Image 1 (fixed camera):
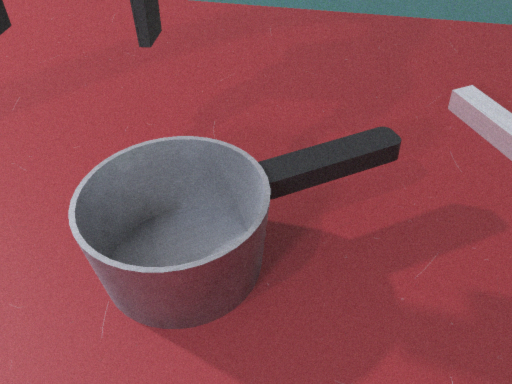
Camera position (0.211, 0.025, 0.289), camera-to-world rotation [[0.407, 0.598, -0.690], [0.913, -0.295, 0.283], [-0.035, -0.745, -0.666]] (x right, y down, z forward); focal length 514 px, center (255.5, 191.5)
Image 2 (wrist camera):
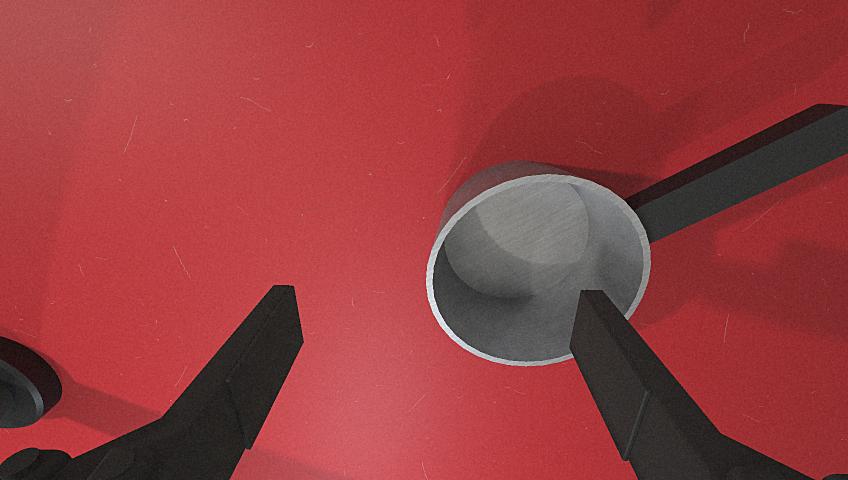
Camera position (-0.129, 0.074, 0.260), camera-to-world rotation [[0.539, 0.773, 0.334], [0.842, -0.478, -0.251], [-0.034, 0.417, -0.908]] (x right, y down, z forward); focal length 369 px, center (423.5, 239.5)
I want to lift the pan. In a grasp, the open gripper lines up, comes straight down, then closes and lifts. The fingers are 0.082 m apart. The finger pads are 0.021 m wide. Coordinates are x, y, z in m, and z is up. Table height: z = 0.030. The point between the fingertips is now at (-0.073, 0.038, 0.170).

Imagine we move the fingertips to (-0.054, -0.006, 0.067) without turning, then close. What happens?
It's held firmly, and lifts cleanly.

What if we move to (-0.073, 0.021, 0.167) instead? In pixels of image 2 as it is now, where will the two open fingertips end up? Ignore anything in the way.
(260, 333) and (518, 338)

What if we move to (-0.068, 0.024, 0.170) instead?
(276, 344) and (538, 350)

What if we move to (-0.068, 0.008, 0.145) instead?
(271, 318) and (483, 321)

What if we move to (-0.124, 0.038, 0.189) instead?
(107, 197) and (504, 200)

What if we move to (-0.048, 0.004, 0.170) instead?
(271, 406) and (509, 412)

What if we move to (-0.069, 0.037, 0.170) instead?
(304, 324) and (576, 329)

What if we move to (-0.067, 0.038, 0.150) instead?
(328, 293) and (562, 296)

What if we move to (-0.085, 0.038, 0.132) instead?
(312, 234) and (528, 236)
